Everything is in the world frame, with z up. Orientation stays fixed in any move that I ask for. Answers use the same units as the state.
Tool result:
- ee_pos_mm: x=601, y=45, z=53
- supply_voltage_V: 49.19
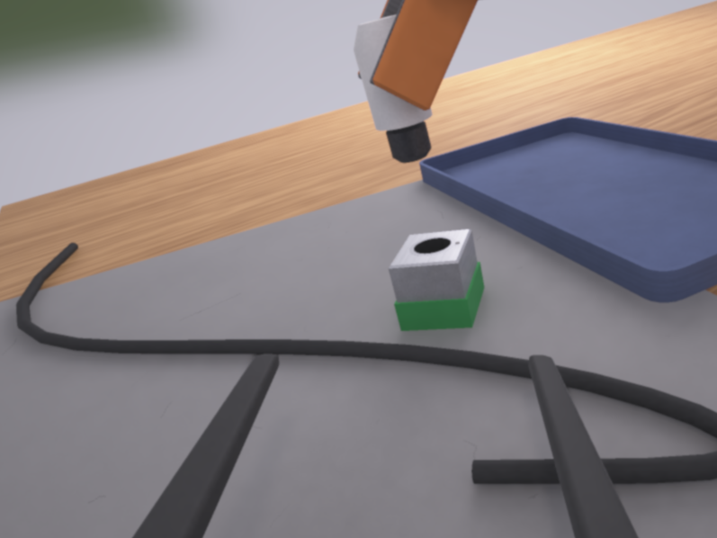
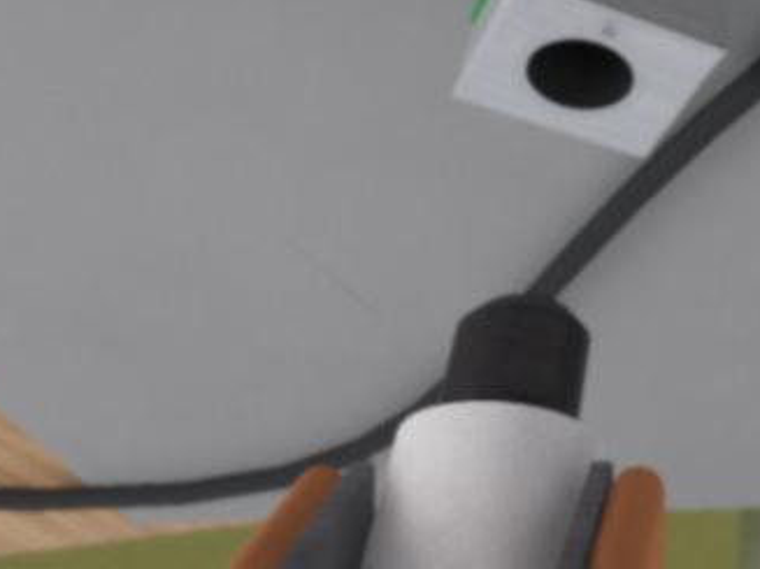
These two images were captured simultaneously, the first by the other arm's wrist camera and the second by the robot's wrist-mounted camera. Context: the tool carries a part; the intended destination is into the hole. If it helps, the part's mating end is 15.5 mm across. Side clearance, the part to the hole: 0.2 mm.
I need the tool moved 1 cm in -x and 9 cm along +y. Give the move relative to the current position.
x=-10, y=90, z=0
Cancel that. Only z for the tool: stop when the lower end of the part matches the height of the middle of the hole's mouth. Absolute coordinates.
x=601, y=45, z=16
